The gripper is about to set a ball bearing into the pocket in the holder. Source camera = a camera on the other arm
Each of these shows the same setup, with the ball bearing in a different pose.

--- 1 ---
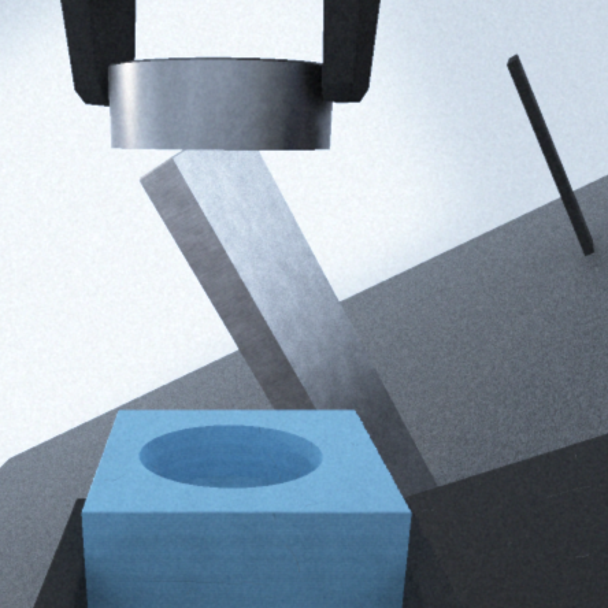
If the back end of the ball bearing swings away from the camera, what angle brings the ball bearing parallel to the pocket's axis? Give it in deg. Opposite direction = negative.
1
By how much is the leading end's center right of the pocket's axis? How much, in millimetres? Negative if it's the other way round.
-2
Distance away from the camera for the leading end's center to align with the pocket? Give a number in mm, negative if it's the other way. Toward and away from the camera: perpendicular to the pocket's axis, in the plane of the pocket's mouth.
6
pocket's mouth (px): x=230, y=453
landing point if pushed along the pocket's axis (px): x=219, y=466
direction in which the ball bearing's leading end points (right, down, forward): [-0.01, 0.92, 0.39]

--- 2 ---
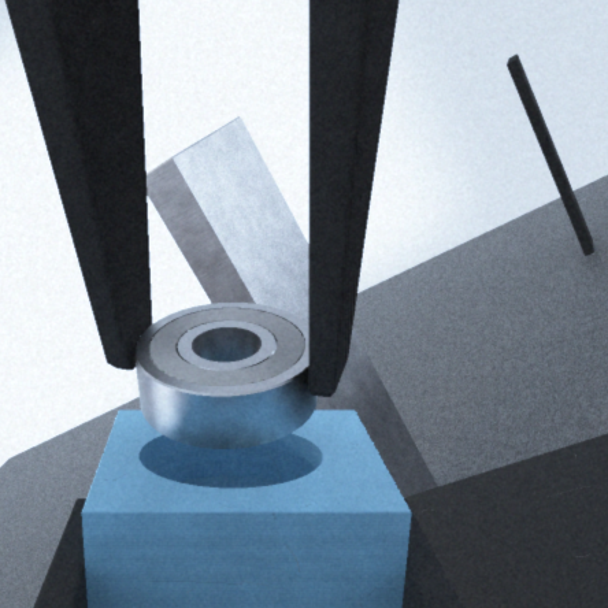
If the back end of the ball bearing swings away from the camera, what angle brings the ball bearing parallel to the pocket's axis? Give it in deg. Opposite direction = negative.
17
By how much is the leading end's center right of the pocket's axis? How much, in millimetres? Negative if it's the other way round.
0
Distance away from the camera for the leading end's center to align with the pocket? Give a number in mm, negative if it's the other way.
-6
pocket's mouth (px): x=230, y=453
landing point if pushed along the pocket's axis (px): x=228, y=441
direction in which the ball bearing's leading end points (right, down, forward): [0.04, 0.77, 0.63]

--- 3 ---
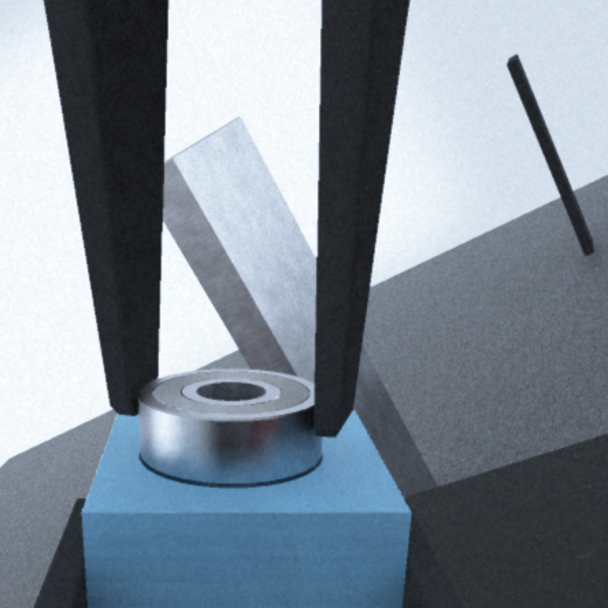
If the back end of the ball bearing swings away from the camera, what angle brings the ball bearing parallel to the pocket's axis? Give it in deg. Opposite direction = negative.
0
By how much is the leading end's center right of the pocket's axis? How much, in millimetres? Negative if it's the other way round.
0
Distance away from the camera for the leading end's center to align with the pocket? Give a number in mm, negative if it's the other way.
0
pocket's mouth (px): x=230, y=453
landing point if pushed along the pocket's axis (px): x=230, y=453
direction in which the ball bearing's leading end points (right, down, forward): [0.00, 0.93, 0.38]

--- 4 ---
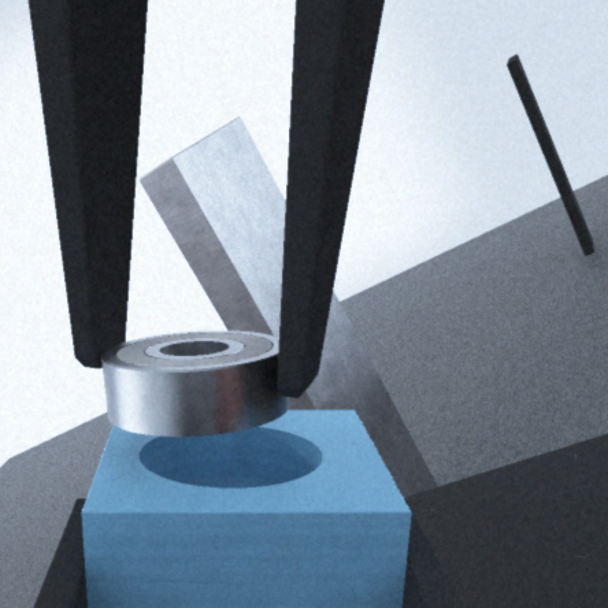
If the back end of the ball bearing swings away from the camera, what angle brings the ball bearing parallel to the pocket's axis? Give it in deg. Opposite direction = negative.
-1
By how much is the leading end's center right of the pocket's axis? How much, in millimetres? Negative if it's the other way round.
-5
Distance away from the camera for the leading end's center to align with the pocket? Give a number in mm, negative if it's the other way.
-2
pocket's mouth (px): x=230, y=453
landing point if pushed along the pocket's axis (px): x=198, y=449
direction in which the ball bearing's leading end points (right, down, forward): [0.06, 0.93, 0.36]

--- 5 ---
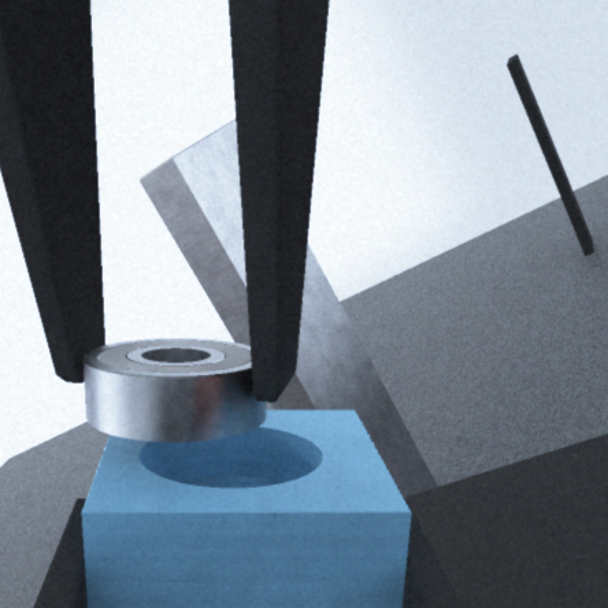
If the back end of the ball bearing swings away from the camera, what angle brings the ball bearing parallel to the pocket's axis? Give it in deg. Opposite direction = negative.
-1
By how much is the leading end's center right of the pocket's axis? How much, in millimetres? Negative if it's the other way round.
-9
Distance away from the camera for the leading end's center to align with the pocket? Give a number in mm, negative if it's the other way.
-3
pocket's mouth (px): x=230, y=453
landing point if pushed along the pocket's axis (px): x=177, y=447
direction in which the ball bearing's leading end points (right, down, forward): [-0.01, 0.93, 0.36]

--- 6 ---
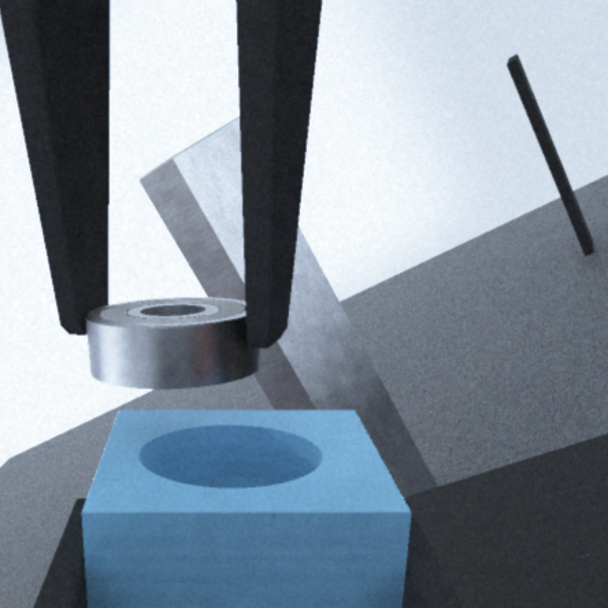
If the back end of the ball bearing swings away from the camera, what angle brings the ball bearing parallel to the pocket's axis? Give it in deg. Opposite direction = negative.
-1
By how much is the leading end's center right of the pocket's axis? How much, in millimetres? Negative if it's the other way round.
-9
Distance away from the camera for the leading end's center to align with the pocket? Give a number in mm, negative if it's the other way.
-14
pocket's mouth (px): x=230, y=453
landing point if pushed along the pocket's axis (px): x=176, y=427
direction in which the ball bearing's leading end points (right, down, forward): [0.03, 0.93, 0.37]

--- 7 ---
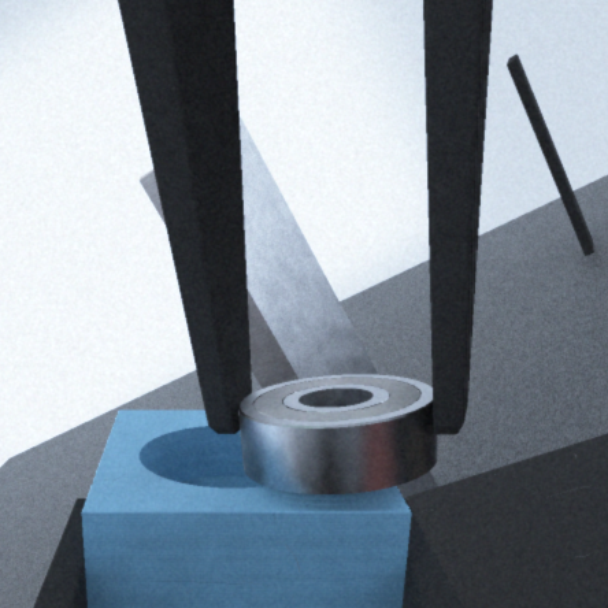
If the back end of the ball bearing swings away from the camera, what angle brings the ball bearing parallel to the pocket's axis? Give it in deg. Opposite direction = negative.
-1
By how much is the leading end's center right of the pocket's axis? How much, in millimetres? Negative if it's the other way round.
17
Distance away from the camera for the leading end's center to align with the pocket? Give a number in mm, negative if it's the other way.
6
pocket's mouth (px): x=230, y=453
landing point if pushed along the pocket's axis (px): x=338, y=470
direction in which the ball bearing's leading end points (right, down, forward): [0.10, 0.93, 0.35]

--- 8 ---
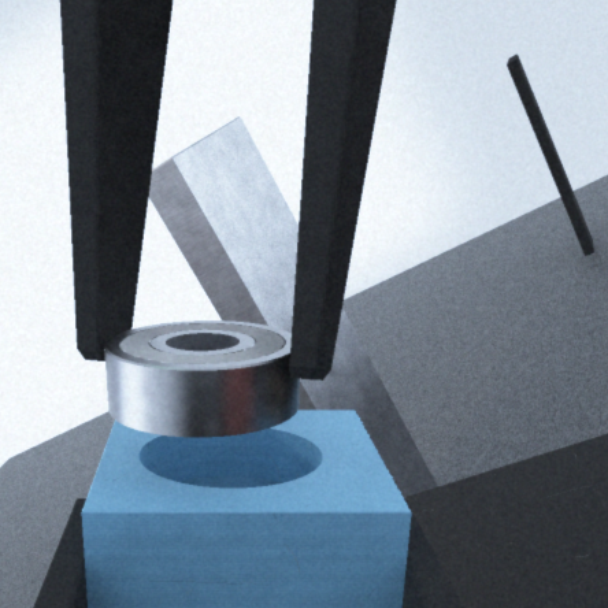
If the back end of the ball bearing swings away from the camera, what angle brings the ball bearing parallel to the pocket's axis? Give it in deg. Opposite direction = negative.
2
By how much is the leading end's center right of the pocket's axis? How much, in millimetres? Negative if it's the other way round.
-4
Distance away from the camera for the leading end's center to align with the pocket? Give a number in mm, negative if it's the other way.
4
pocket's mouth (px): x=230, y=453
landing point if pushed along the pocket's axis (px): x=204, y=460
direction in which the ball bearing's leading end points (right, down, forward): [0.01, 0.91, 0.41]
